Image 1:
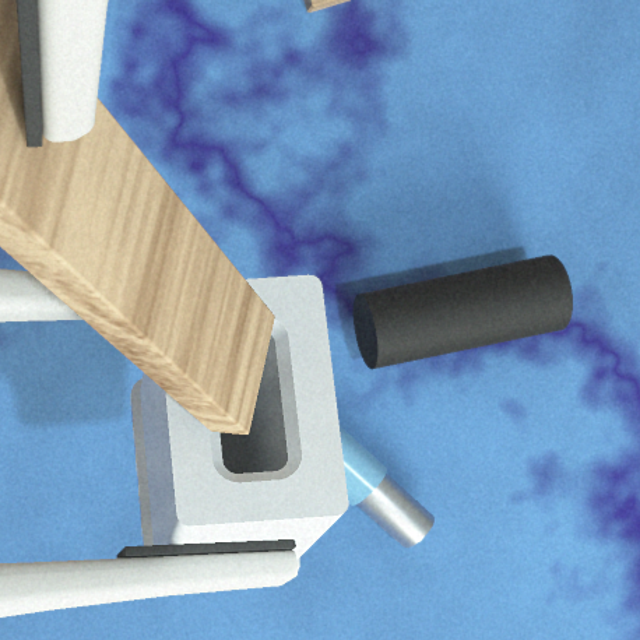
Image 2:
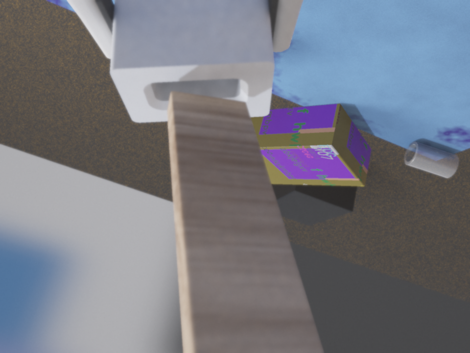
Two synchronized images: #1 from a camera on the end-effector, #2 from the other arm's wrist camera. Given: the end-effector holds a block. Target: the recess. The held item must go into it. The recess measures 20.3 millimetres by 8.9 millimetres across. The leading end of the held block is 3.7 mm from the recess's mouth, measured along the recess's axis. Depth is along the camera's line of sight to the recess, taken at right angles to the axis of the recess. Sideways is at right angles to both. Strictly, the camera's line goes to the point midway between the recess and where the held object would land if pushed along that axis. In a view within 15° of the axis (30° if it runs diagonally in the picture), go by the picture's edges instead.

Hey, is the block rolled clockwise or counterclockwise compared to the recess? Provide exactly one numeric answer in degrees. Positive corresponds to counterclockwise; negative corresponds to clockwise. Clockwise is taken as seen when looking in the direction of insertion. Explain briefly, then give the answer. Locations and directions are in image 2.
Across its leading end, its midline runs from x=170, y=101 to x=240, y=110
Matched to the recess, that would run from x=170, y=111 to x=242, y=101
So it's rolled about 18° clockwise
So: -18
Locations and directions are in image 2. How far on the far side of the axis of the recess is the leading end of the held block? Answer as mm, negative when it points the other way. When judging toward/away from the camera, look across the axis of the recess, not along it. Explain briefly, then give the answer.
Image 2: leading end at x=206, y=106, recess at x=196, y=95
Image 1: leading end at x=243, y=374, recess at x=250, y=397
Let g be the gap along the axis, d the offset away from image 2's camera, and s the offset to the right in image 2
s ≈ 2.2 mm
In image 2 it looks 2.4 mm out along the axis: 0.85 g + 0.52 d - 0.01 s = 2.4
In image 1 it looks -2.2 mm across the axis (right is positive): 0.9 d - 0.43 s = -2.2
Solving: g = 3.7 mm, d = -1.4 mm
So: -1.4
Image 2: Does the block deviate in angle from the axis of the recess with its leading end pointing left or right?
Left
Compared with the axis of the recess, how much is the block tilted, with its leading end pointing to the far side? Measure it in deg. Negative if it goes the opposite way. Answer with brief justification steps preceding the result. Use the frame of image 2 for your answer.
If it were straight, the block would be seen about 60° from end-on
It's seen about 33° from end-on
Its rear end leans 60 - 33 = 27° to the near side, so its leading end points to the far side
So: +27
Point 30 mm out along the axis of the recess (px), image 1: x=286, y=320
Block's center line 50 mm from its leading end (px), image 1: x=76, y=199
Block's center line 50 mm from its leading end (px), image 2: x=242, y=297
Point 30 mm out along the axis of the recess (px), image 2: x=199, y=221
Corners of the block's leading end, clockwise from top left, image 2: x=172, y=91, x=243, y=102, x=238, y=119, x=169, y=110
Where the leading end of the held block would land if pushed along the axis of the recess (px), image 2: x=206, y=91
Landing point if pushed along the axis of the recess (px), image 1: x=239, y=382
